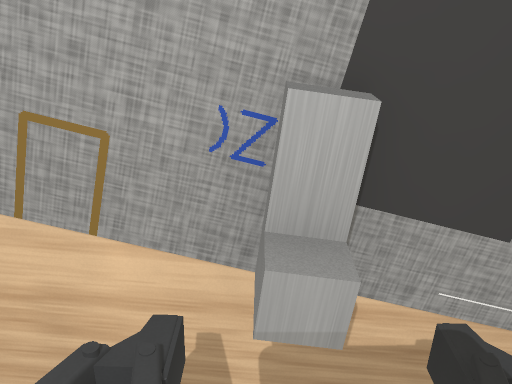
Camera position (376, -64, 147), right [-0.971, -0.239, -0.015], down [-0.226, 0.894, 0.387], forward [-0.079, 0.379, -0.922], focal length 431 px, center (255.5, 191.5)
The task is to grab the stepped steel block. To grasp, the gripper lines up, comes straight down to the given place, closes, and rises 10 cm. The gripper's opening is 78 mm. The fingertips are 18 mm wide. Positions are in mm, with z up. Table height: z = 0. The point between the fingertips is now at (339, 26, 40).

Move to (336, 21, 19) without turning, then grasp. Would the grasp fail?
No.

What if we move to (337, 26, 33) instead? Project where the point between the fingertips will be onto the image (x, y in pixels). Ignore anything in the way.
(312, 328)

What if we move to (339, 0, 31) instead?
(329, 258)
